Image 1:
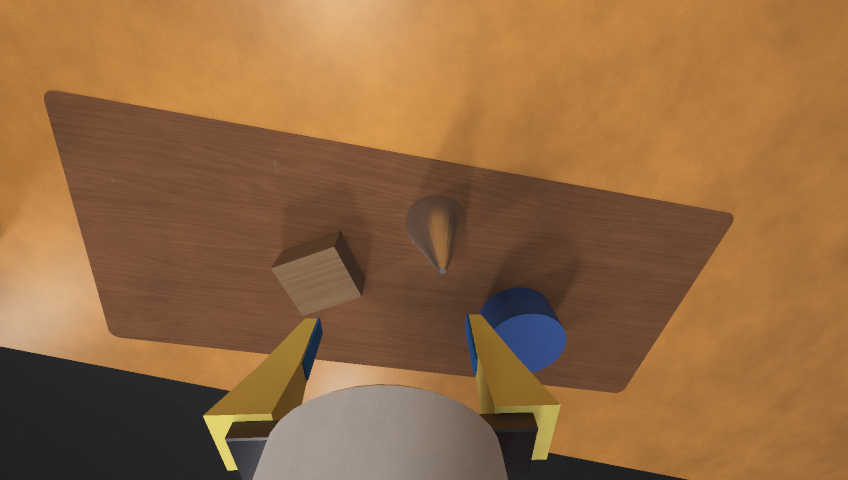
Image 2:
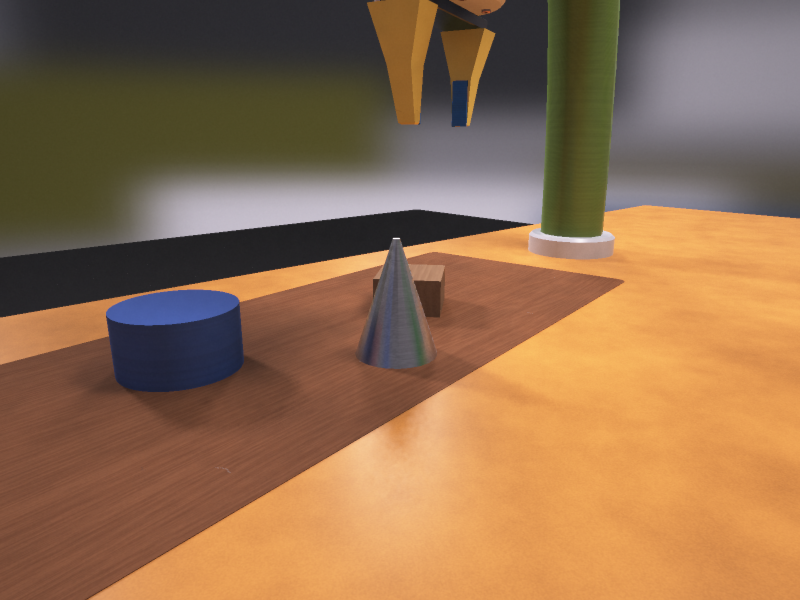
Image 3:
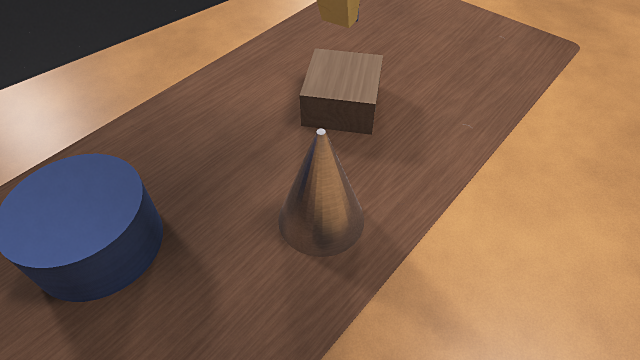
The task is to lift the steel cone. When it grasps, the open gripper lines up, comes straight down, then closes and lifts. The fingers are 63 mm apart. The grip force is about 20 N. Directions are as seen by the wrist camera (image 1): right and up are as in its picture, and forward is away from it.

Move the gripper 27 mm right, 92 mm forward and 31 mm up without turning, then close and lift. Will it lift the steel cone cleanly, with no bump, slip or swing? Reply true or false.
true

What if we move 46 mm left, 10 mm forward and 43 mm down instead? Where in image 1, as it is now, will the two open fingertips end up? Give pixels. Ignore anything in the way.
[228, 413] and [365, 408]

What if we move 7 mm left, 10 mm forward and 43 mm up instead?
[312, 227] and [447, 224]

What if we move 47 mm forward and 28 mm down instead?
[345, 354] and [456, 351]

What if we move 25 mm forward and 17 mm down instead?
[335, 346] and [459, 343]
